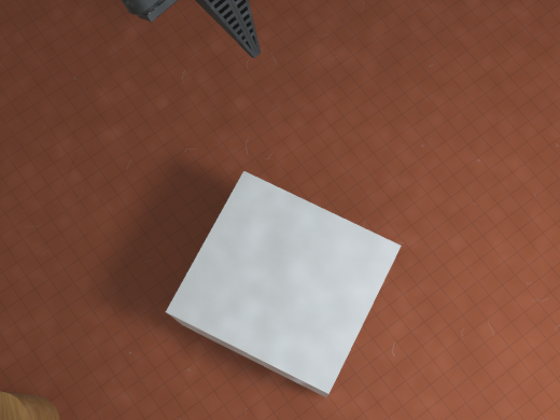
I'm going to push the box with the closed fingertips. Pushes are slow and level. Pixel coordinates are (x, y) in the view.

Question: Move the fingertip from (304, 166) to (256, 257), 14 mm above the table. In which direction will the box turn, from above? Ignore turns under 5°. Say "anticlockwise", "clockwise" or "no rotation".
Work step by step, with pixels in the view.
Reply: In the view, it goes mostly down.
The center of mass is at (286, 287). Projected to the push's height, it's at (287, 292).
The push's line passes left of the center of mass.
Pushing down, left of the center of mass, turns it counterclockwise.
Answer: anticlockwise
